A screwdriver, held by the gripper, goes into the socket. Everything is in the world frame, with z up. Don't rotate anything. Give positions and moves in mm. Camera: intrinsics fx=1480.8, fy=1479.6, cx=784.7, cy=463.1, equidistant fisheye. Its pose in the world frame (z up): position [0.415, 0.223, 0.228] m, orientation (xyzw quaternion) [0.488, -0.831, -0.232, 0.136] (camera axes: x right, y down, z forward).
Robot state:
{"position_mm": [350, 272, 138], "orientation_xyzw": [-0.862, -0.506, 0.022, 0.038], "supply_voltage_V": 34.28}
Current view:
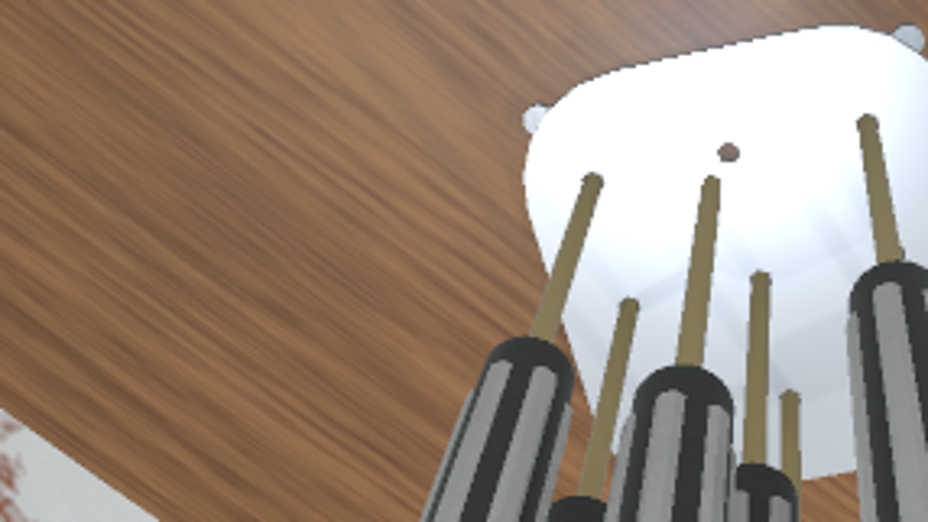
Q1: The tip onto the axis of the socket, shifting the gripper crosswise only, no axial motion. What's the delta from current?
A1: [0, -3, 0]

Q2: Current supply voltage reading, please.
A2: 34.28 V
